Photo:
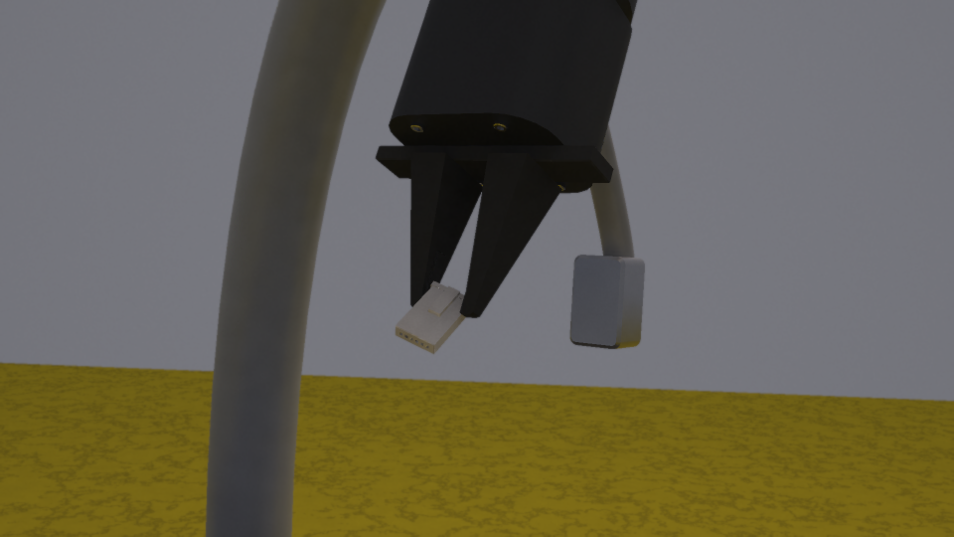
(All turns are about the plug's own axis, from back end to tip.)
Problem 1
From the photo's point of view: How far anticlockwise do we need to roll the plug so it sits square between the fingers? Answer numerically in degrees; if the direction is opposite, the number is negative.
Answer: 23
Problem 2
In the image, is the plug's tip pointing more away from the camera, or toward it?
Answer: toward
